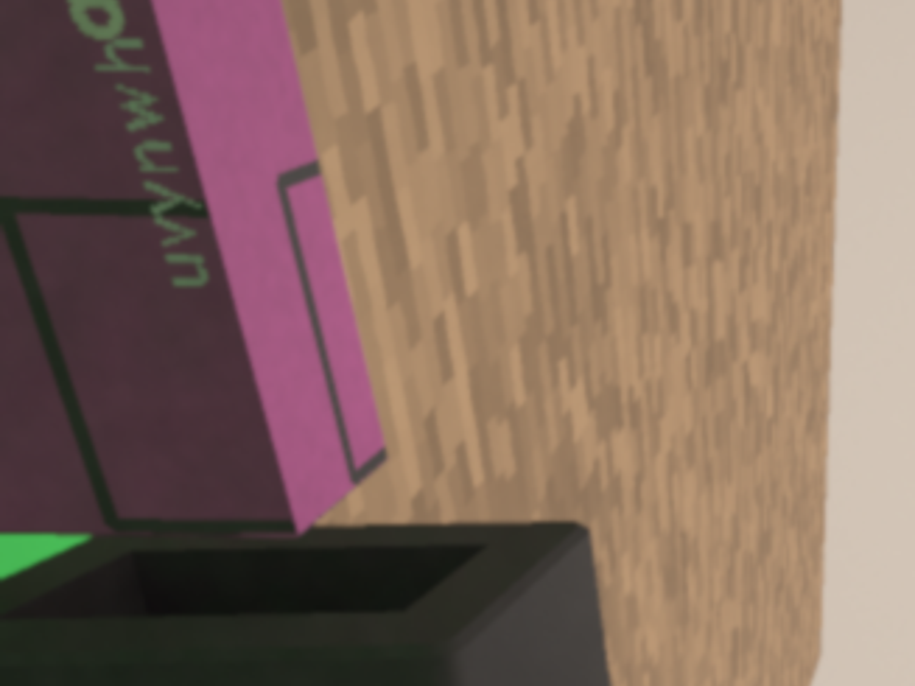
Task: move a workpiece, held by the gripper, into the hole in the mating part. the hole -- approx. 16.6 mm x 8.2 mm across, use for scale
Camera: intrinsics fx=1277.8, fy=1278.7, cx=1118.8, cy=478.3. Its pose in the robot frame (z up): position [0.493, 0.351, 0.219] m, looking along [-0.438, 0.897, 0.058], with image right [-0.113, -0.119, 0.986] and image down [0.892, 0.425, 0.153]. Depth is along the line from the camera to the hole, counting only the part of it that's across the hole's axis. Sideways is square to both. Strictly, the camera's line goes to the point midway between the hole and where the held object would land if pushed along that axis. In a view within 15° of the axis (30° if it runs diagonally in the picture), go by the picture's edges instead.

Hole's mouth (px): (258, 579)
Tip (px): (156, 498)
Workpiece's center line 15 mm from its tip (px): (39, 136)
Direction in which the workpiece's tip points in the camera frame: [-0.03, 0.91, 0.42]
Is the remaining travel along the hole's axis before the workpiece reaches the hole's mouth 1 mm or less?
No
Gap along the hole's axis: 4.1 mm
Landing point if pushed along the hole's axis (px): (178, 589)
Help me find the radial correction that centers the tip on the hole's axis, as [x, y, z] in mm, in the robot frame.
[-1.1, 0.5, 2.7]
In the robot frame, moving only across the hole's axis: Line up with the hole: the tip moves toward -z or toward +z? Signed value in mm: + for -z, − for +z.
-2.7
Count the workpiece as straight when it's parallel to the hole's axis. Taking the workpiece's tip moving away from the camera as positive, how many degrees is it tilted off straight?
8°
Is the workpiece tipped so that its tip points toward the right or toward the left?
Its tip points toward the right.
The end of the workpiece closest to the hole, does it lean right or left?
It leans right.
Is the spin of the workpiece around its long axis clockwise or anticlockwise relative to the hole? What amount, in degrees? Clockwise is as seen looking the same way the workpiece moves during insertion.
0 degrees
